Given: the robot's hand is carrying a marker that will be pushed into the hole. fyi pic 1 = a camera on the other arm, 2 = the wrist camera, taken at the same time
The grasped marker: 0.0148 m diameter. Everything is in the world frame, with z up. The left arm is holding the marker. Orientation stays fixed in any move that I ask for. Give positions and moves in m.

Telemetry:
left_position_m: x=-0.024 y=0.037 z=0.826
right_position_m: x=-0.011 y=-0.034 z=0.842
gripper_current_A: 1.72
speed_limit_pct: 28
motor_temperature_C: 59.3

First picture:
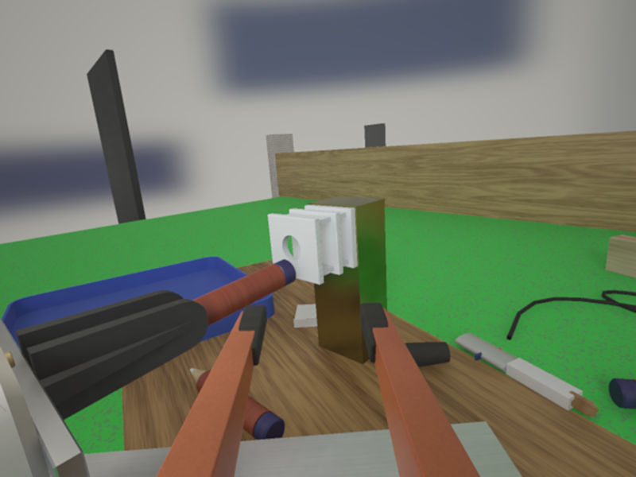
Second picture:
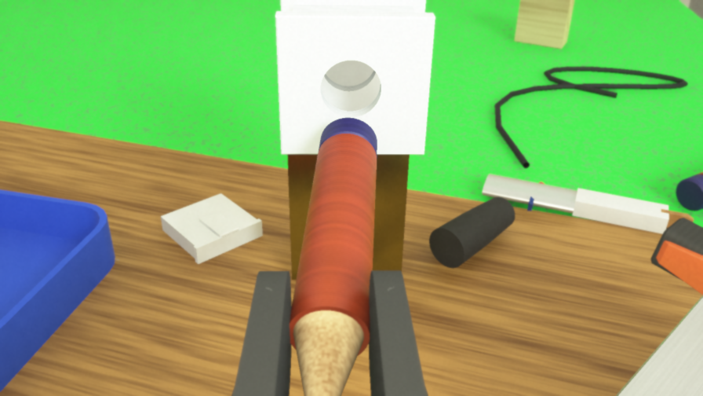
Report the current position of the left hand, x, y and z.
x=-0.024 y=0.037 z=0.826
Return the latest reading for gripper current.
1.72 A
